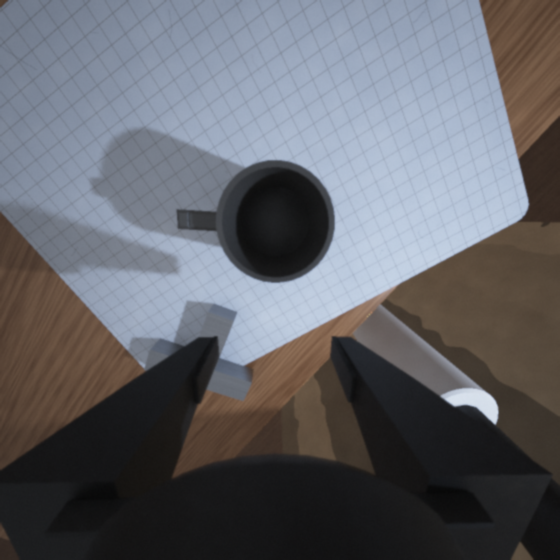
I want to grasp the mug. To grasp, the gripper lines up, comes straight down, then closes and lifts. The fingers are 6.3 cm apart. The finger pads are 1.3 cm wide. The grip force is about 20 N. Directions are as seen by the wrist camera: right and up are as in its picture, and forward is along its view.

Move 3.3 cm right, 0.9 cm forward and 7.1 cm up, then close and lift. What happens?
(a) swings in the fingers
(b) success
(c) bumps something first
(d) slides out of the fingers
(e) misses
b
